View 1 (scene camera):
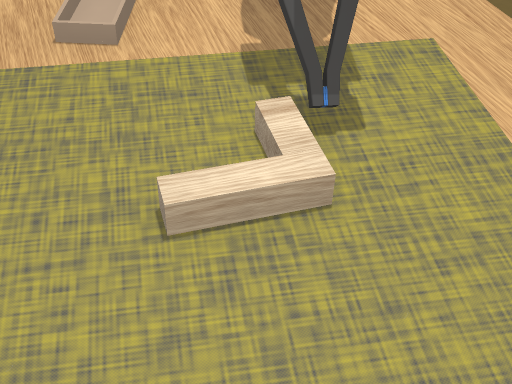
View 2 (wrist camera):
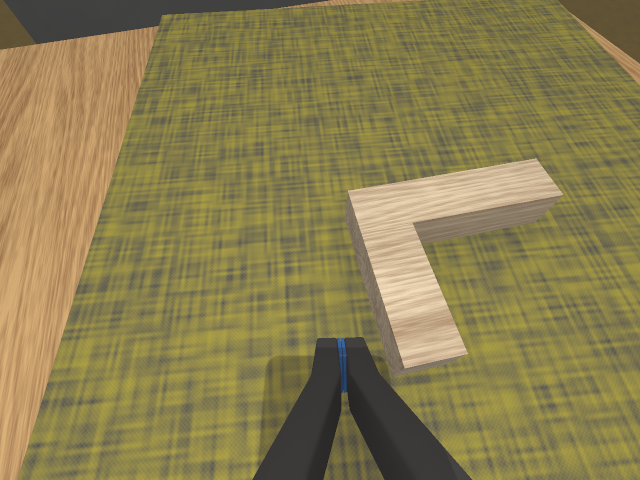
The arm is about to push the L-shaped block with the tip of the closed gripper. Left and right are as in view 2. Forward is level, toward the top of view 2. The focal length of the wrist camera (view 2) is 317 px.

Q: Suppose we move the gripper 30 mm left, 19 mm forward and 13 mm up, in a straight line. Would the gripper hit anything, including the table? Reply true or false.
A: false
